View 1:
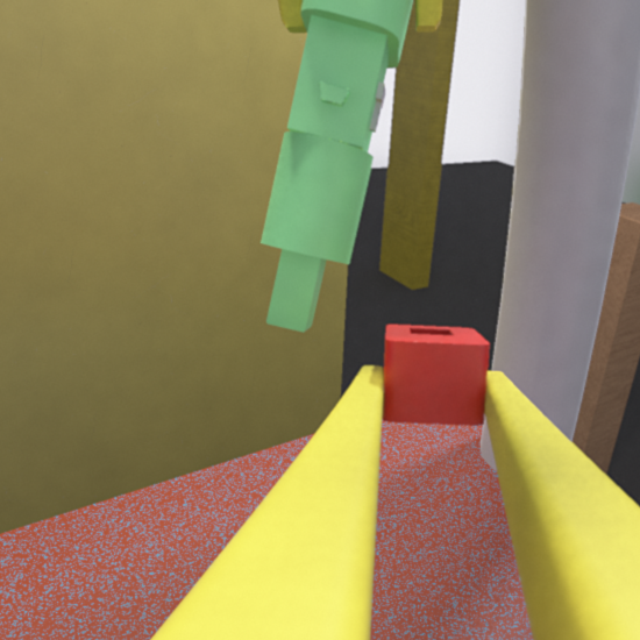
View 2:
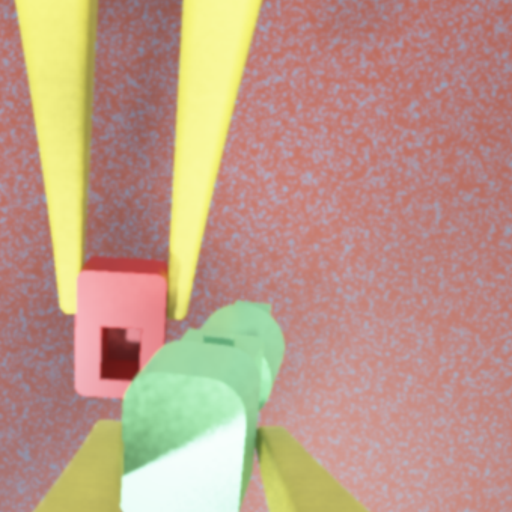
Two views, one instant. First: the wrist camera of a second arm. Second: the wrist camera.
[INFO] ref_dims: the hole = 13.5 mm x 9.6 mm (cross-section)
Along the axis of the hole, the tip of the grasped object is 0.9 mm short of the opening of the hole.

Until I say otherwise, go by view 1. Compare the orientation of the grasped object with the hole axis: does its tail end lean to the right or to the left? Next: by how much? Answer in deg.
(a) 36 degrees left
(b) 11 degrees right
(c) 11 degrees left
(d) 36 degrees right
b
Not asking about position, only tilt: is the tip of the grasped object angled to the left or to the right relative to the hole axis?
Left
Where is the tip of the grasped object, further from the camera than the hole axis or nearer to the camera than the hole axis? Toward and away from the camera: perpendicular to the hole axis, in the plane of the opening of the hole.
Nearer
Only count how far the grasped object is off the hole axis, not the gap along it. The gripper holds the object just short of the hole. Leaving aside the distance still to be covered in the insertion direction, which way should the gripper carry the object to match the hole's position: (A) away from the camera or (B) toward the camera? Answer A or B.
A
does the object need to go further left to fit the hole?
no
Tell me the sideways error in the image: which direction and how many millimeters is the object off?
Left, 32 mm
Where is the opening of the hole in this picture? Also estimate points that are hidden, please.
(431, 331)
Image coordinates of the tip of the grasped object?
(289, 325)
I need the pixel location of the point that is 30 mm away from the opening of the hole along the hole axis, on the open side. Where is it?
(438, 199)
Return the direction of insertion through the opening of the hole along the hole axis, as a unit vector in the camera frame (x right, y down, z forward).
[-0.05, 0.99, 0.13]
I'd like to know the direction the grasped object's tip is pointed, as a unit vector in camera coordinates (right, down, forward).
[-0.24, 0.96, 0.11]
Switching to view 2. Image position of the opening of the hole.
(120, 354)
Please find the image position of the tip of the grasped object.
(251, 326)
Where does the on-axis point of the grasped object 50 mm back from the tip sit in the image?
(212, 400)
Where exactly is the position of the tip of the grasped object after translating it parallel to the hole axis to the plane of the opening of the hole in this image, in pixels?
(251, 325)
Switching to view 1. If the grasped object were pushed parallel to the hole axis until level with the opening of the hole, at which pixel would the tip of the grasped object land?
(289, 329)
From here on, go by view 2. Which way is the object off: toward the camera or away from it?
Toward the camera, 10 mm.
